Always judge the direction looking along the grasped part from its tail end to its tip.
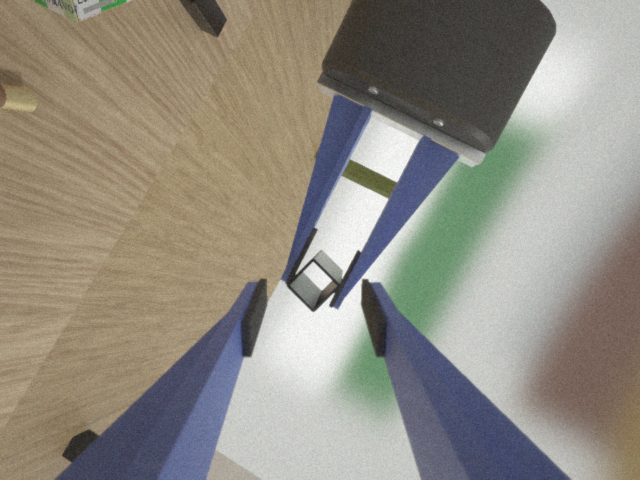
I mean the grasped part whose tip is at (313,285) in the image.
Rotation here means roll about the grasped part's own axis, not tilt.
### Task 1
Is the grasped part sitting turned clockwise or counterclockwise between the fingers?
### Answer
counterclockwise

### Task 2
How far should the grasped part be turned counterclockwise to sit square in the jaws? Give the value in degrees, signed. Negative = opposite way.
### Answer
-18

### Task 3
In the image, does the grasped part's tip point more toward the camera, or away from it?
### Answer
toward
